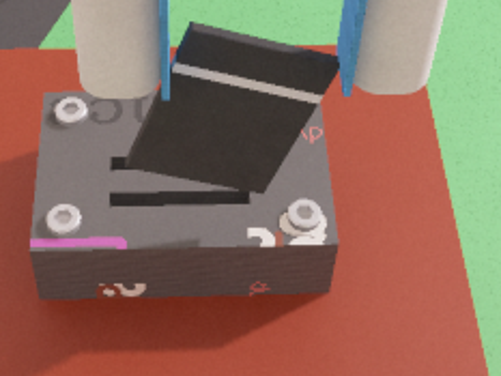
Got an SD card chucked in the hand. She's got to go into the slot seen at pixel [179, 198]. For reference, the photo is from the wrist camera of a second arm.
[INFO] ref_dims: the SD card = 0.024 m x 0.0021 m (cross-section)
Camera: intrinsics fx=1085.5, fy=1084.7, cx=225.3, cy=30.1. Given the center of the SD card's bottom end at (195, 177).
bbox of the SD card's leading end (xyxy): [125, 158, 262, 195]
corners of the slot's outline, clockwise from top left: (109, 192), (249, 189), (250, 203), (108, 206)
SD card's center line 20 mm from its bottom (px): (238, 97)
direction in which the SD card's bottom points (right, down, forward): [-0.35, 0.70, 0.62]
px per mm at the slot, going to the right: 5.7
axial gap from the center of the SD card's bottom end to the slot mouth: 12 mm
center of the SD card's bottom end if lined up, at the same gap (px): (179, 157)
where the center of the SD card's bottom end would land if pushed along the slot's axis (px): (195, 217)
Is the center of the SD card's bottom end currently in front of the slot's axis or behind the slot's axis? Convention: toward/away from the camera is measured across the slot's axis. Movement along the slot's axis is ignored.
in front
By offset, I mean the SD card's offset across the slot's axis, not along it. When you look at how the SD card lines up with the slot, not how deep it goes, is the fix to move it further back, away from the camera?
Yes
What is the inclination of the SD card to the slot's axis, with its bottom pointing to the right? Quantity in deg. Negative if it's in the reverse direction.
-19
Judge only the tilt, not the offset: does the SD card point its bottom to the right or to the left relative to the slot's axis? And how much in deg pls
left, 19°
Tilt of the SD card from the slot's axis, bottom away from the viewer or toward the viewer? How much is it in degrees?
toward, 6°
